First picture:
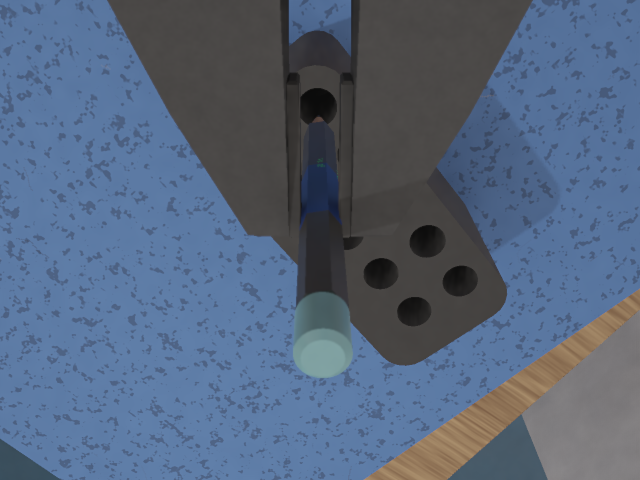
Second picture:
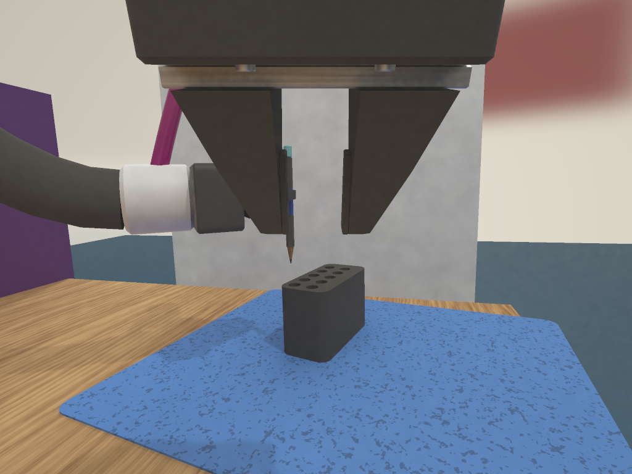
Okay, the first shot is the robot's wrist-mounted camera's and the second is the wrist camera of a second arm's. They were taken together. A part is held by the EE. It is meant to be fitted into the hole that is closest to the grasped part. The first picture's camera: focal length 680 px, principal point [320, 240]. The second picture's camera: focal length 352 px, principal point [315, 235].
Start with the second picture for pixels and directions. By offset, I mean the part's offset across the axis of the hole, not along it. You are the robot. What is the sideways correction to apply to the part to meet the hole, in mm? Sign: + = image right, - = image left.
+3.0 mm
